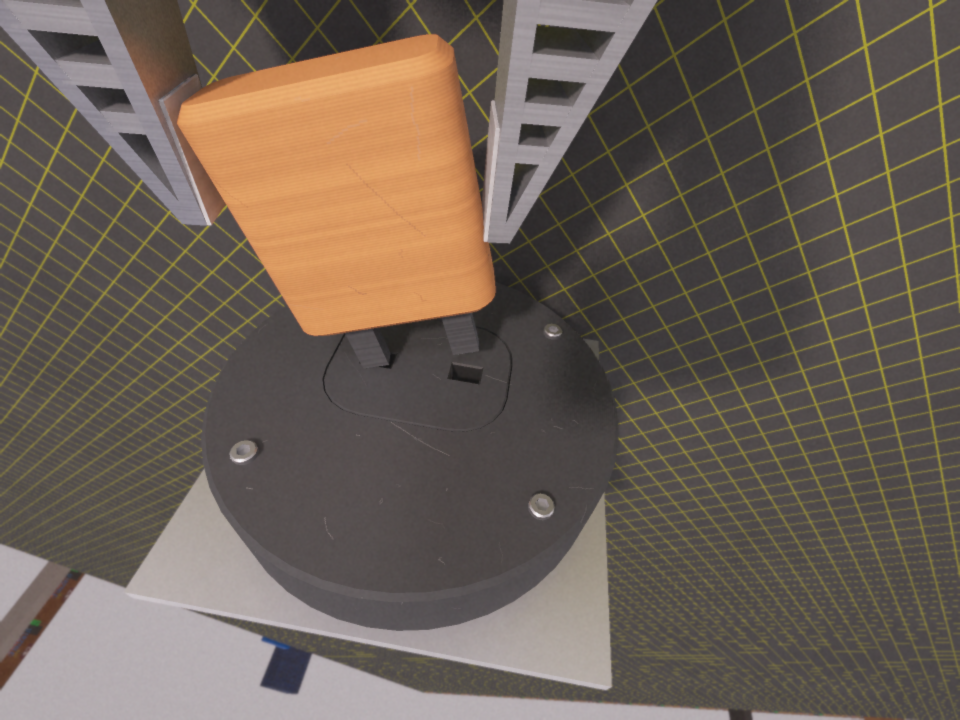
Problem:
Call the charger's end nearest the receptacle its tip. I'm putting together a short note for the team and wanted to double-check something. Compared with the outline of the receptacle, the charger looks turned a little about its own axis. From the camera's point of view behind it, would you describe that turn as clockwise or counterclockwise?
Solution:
Counterclockwise
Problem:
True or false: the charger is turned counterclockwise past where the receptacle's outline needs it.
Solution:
True
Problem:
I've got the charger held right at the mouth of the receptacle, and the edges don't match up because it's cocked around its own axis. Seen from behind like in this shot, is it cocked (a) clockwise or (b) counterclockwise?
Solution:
b
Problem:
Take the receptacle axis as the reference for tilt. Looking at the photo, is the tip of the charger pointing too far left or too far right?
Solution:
It's pointing too far right.
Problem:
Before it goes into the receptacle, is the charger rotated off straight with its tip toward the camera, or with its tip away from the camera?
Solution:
It's rotated with its tip toward the camera.
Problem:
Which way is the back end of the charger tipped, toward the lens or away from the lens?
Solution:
Away from the lens
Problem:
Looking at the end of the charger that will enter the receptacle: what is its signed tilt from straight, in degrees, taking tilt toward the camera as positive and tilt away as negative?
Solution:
3°
